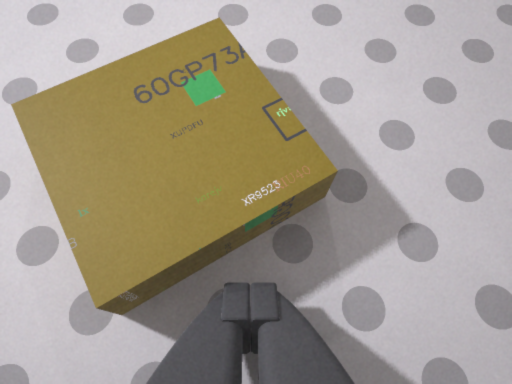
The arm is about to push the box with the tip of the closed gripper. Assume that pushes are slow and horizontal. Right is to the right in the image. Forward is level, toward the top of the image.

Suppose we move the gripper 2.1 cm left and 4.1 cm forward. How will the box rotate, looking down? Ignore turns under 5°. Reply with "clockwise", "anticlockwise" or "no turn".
no turn

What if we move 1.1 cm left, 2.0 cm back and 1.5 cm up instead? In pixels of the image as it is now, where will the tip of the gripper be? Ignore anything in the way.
(215, 359)

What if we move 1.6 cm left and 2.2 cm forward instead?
(209, 241)
